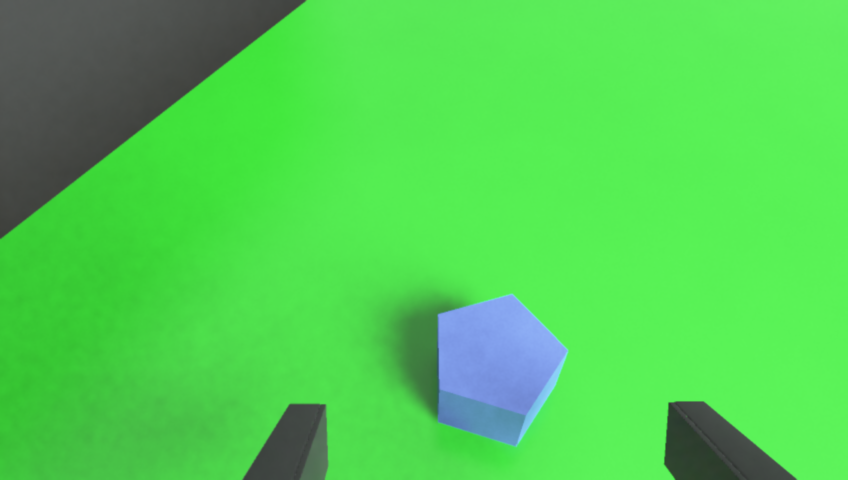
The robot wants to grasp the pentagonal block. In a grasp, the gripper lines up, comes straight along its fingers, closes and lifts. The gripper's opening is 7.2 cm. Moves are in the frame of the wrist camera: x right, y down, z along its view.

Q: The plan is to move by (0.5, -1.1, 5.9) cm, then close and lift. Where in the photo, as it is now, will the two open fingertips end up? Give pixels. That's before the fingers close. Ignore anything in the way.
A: (374, 338) and (605, 337)

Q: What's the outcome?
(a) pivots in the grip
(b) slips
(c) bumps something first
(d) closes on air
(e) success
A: e
